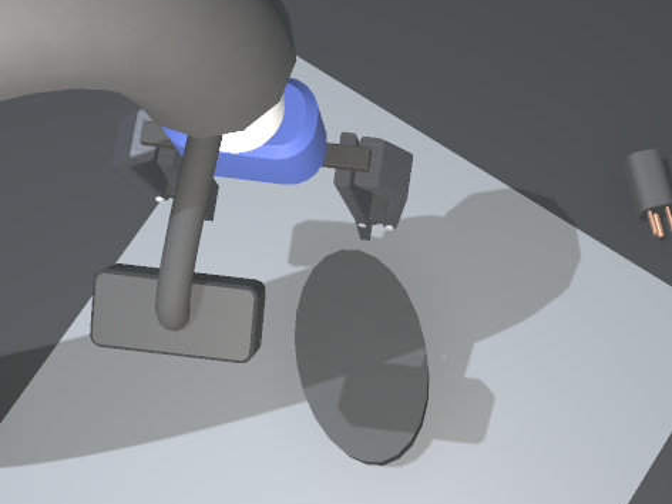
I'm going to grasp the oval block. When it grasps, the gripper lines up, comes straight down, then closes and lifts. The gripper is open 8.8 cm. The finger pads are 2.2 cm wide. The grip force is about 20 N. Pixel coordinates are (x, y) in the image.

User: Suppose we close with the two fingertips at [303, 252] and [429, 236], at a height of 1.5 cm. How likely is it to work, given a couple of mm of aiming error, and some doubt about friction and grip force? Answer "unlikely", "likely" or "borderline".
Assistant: unlikely
